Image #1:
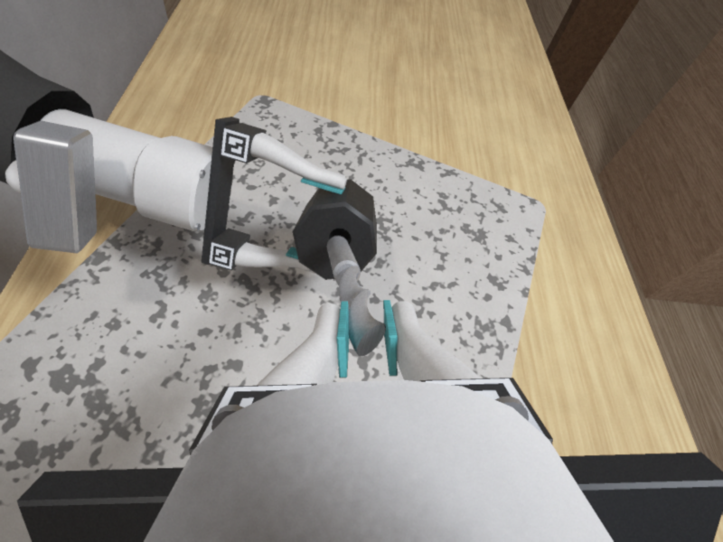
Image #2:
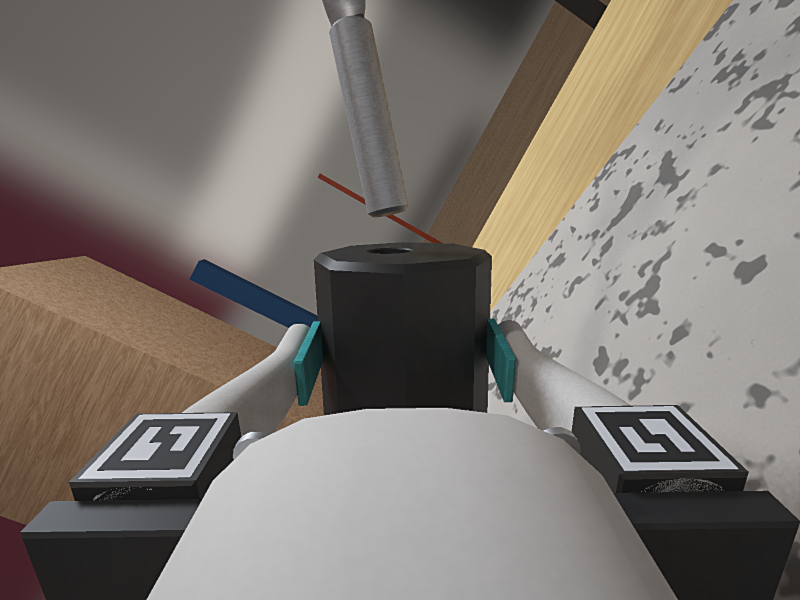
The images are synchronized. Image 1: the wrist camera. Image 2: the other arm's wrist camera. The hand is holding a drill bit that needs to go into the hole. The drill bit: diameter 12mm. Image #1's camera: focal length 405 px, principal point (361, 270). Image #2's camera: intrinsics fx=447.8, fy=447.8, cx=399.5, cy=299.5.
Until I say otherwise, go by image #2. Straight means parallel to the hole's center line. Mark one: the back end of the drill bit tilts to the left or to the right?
left
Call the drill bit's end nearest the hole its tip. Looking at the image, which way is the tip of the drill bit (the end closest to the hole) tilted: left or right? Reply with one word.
right
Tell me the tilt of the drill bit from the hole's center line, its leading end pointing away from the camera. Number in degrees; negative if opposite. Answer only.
-8
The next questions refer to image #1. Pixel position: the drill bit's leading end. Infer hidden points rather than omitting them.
(337, 245)
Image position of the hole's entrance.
(339, 239)
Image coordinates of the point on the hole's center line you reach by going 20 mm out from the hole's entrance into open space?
(336, 252)
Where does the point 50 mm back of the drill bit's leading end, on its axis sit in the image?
(346, 272)
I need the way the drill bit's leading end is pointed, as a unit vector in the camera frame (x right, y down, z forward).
[-0.14, -0.30, 0.94]
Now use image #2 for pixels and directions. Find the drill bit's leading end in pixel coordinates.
(389, 213)
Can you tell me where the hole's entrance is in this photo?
(389, 250)
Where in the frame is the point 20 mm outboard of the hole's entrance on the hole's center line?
(387, 180)
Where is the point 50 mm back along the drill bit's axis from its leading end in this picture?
(351, 34)
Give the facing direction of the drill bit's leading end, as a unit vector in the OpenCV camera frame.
[0.21, 0.97, 0.11]
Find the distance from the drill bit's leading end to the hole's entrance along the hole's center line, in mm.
10.7 mm
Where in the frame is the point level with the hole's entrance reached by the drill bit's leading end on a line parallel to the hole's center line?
(390, 250)
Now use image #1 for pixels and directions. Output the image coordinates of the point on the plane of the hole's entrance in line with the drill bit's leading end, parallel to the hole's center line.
(338, 239)
